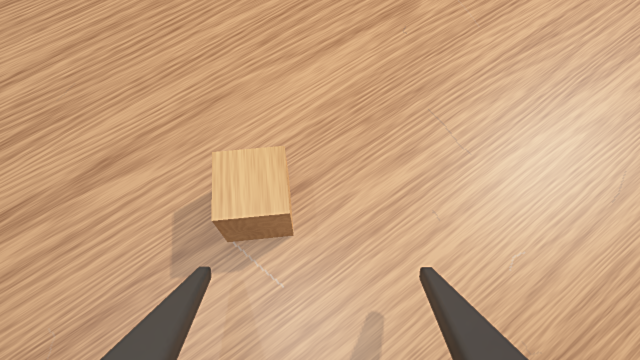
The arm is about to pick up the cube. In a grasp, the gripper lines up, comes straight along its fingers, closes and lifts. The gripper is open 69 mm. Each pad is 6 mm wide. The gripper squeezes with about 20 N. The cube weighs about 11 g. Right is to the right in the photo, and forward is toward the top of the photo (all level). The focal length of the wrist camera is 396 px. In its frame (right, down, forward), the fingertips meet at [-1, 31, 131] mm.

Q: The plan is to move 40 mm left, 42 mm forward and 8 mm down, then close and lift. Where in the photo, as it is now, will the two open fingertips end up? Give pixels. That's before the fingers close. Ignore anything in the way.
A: [125, 170] and [301, 170]

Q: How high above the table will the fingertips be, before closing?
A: 11 mm

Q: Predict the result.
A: It's held firmly, and lifts cleanly.

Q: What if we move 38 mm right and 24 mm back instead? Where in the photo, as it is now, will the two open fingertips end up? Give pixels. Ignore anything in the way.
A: [327, 352] and [551, 352]

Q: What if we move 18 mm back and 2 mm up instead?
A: [202, 331] and [427, 331]
